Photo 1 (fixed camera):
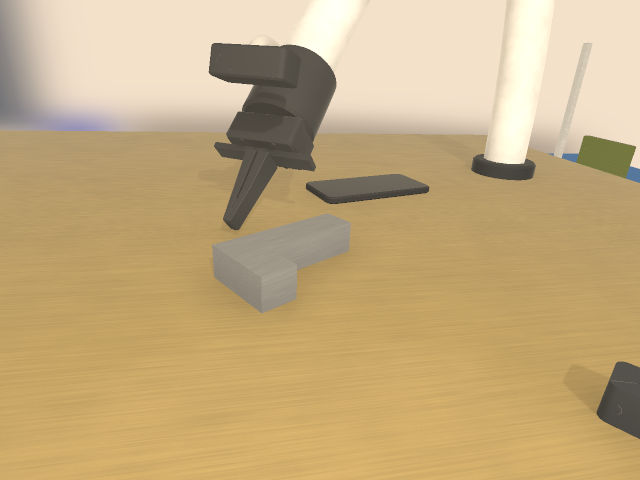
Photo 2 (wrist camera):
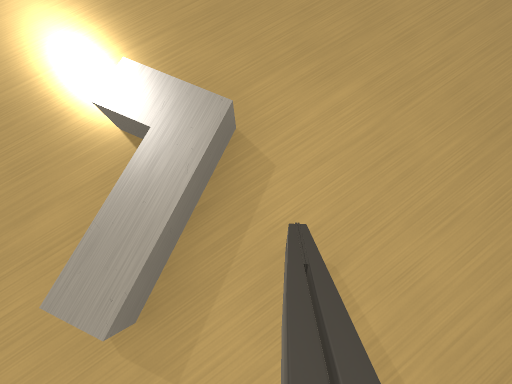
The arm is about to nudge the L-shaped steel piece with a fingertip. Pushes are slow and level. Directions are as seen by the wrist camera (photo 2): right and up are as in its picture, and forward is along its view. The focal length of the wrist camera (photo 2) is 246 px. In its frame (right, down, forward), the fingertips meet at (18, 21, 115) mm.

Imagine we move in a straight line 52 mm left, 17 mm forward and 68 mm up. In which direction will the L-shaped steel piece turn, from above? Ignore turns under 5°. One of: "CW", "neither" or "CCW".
CCW

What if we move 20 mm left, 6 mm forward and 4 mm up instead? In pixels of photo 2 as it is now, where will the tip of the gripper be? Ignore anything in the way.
(252, 227)

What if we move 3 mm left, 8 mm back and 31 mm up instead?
(290, 168)

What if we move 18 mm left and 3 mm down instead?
(256, 242)
